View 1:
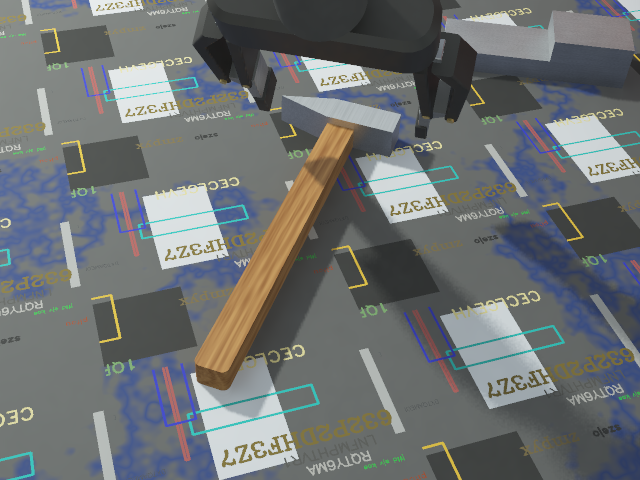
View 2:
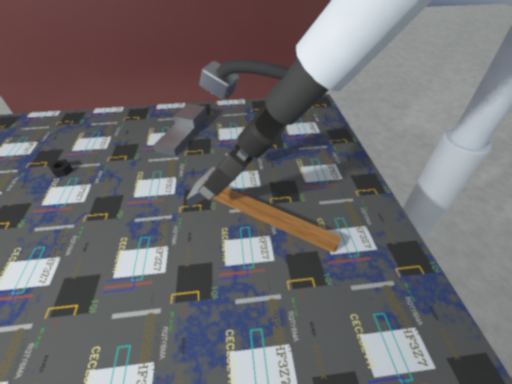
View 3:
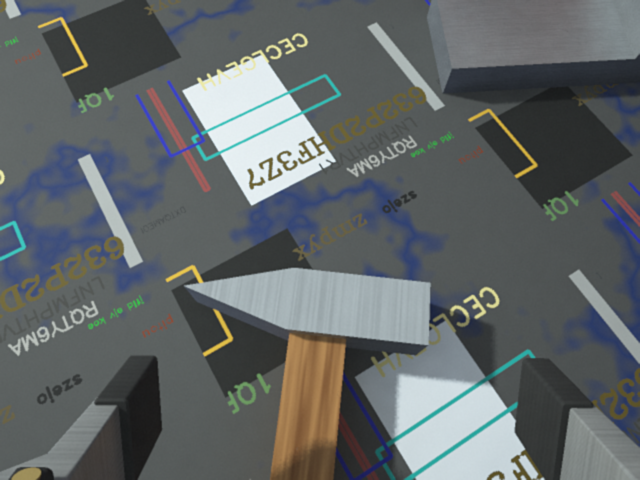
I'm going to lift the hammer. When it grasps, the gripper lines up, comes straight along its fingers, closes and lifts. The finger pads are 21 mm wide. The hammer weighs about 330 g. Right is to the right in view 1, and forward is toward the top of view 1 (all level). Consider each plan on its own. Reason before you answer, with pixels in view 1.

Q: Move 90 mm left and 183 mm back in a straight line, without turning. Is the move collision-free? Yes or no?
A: Path of the gripper's tip: [344, 107] to [182, 310]
Height above the table: 51 mm to 51 mm
Nothing is in the way.
Answer: Yes

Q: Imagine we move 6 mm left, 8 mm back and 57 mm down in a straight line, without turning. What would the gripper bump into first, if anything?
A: Path of the gripper's tip: [344, 107] to [332, 178]
Height above the table: 51 mm to -6 mm
After 46 mm, a finger hits the table at [410, 194].
Answer: The table
